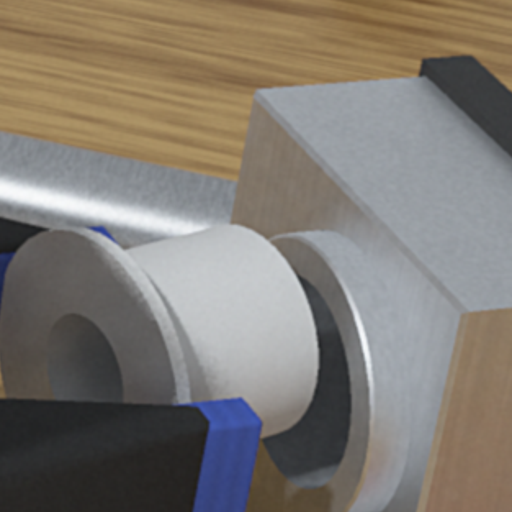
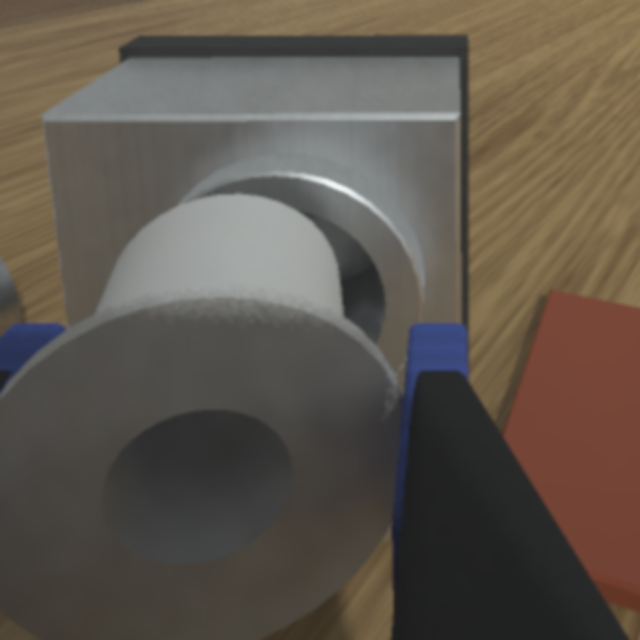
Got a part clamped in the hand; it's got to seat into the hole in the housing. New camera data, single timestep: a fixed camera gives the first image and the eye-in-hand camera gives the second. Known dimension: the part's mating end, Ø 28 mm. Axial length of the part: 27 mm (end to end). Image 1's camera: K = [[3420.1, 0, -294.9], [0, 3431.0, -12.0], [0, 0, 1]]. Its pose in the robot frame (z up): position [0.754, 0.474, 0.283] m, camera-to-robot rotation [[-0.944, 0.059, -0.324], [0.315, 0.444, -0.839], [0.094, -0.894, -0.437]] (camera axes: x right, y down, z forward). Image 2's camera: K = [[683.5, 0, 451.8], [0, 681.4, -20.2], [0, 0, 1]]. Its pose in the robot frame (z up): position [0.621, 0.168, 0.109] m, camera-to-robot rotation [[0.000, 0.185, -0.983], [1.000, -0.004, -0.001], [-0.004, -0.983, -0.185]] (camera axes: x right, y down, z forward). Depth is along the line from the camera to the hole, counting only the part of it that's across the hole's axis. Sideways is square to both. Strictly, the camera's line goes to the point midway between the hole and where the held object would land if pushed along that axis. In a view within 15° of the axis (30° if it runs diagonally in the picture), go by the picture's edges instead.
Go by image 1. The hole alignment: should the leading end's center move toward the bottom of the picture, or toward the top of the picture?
Down
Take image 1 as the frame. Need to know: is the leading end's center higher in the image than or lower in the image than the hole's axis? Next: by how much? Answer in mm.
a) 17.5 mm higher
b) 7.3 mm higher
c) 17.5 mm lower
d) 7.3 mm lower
b
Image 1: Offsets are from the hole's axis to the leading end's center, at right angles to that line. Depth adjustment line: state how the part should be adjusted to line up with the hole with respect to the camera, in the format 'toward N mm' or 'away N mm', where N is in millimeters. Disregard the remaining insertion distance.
toward 1.2 mm
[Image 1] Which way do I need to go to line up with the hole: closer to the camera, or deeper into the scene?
Closer to the camera.
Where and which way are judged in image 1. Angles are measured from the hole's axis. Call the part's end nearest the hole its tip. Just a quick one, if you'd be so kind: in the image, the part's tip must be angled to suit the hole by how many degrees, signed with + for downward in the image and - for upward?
+8°
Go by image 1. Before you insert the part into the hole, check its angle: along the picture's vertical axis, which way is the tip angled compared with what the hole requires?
Up
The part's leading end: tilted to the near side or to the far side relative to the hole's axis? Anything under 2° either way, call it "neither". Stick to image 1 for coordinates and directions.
Far side
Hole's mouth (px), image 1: [297, 380]
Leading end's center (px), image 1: [246, 329]
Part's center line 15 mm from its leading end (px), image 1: [156, 354]
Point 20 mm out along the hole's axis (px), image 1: [159, 395]
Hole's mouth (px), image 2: [281, 303]
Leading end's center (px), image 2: [227, 296]
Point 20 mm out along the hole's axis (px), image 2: [235, 425]
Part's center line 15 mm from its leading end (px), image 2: [214, 387]
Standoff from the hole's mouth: 5.8 mm
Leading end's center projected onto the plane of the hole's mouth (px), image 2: [241, 268]
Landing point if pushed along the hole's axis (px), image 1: [285, 325]
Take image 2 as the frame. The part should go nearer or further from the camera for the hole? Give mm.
Further, 2.7 mm.
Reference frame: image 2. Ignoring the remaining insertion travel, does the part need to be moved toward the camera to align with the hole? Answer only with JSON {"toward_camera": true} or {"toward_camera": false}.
{"toward_camera": false}
